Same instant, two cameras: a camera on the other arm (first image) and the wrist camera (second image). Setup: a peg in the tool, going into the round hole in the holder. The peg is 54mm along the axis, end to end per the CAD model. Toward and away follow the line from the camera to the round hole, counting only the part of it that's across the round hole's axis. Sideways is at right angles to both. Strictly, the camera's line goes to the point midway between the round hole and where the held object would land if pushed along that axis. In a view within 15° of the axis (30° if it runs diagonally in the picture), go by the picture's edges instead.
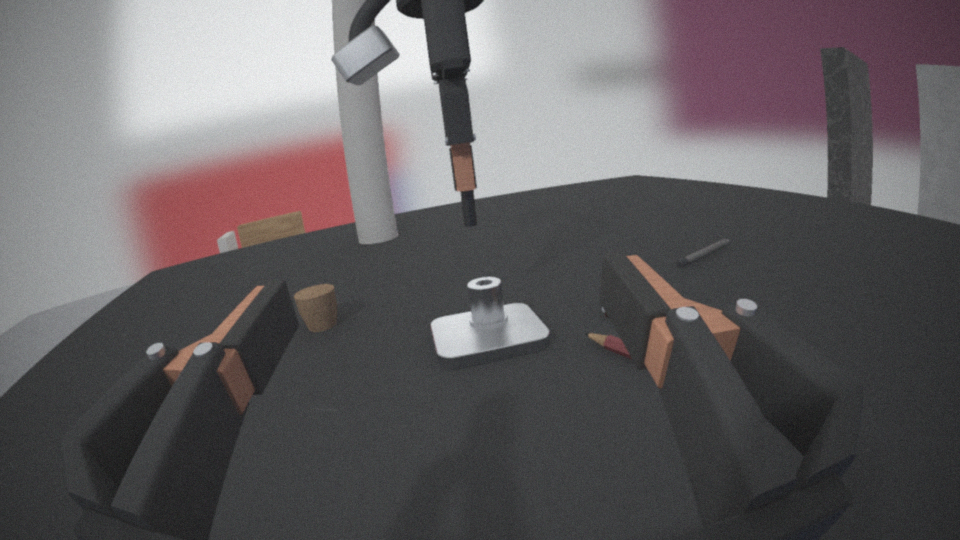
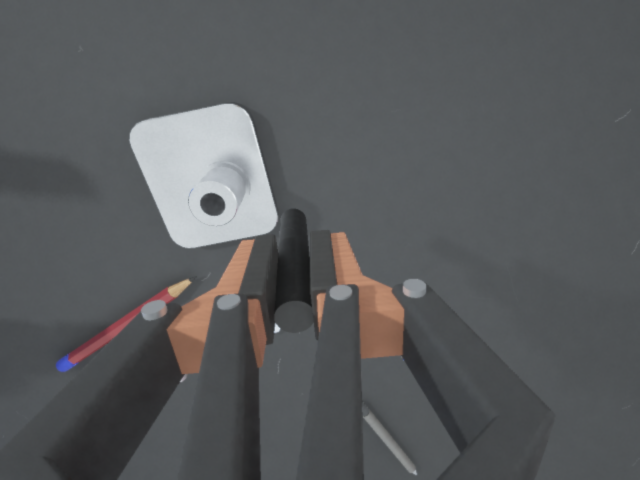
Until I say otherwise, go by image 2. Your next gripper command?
Tilt the peg's back end 3 degrees left, pivoting on its leading end. Shift the peg 31.9 mm left and 20.2 mm to the far side. Then guide it straight in.
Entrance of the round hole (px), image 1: (484, 282)
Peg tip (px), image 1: (470, 225)
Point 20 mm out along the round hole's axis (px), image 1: (480, 252)
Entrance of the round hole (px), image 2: (212, 204)
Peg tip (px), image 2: (293, 220)
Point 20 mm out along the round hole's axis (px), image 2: (200, 222)
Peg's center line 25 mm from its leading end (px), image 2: (293, 254)
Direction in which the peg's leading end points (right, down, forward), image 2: [-0.09, -0.46, 0.88]
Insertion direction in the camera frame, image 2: [-0.05, -0.44, 0.90]
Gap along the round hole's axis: 30.6 mm
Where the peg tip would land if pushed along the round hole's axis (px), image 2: (295, 192)
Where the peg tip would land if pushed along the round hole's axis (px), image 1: (475, 266)
